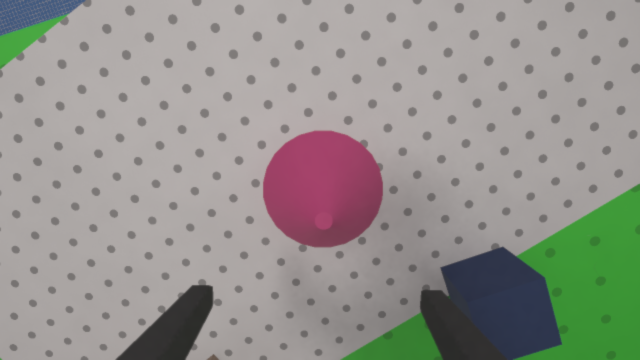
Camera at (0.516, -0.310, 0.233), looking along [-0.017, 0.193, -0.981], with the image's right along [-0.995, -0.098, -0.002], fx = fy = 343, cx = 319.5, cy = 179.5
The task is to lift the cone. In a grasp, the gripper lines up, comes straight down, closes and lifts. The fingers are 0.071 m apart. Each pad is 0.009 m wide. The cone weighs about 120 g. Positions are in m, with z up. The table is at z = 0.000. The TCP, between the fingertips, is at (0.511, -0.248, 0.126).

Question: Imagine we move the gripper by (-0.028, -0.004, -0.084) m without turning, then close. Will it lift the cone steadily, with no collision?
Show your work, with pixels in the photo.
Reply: Open fingertips: (306, 217) and (428, 219)
Their height above the table: 0.042 m
Way in: a finger hits the cone at (305, 220).
Answer: No

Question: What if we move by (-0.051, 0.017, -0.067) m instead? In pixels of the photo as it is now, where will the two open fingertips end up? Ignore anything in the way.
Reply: (343, 267) and (473, 270)

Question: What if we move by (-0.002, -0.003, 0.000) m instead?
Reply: (219, 286) and (427, 291)

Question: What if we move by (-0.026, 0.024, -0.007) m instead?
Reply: (285, 350) and (474, 354)

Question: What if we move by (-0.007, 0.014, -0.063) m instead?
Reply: (262, 257) and (395, 260)

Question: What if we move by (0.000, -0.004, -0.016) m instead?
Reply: (226, 262) and (410, 266)

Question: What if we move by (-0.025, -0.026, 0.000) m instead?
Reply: (291, 229) and (507, 234)
